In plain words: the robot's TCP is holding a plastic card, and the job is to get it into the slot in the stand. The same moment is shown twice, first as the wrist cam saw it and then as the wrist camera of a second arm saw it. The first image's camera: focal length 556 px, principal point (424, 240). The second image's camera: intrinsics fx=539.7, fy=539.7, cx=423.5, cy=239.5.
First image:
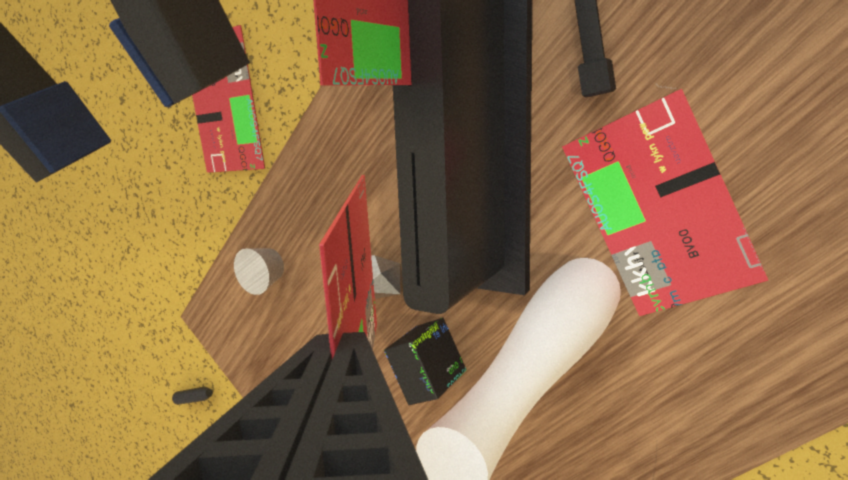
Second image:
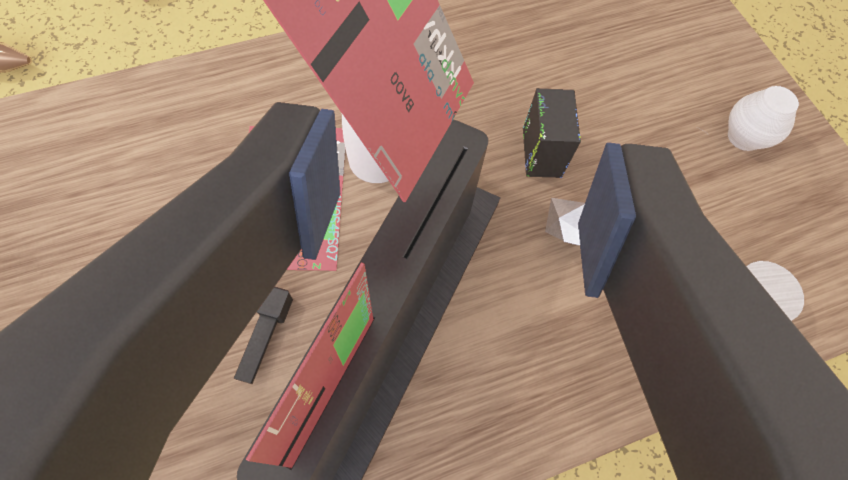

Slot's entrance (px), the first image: (415, 221)
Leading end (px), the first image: (369, 252)
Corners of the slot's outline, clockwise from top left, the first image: (410, 156), (413, 156), (419, 284), (416, 283)
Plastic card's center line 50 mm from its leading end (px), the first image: (354, 306)
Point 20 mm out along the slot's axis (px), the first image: (388, 233)
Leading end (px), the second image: (441, 139)
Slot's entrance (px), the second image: (436, 200)
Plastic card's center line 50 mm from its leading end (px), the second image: (368, 6)
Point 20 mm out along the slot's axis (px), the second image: (440, 173)
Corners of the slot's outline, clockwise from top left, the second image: (463, 149), (466, 150), (408, 256), (404, 254)
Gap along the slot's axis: 0.0357 m
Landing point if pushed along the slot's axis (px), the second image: (434, 192)
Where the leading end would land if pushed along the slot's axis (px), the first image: (420, 229)
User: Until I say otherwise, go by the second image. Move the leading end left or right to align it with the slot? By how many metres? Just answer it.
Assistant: Right, 0.0013 m
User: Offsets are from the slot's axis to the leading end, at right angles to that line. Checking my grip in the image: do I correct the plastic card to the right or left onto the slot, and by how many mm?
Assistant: Right, 1.3 mm
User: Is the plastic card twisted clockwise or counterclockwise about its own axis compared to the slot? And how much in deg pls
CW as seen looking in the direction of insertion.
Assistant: Counterclockwise, 1°
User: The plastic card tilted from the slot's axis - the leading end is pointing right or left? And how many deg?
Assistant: Right, 28°
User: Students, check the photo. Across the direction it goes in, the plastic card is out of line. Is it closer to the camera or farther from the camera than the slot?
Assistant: Farther
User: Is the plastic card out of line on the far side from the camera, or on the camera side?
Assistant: On the far side from the camera, 3.5 mm.
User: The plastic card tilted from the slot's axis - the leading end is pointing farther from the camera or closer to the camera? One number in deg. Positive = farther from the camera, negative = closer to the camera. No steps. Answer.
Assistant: -12
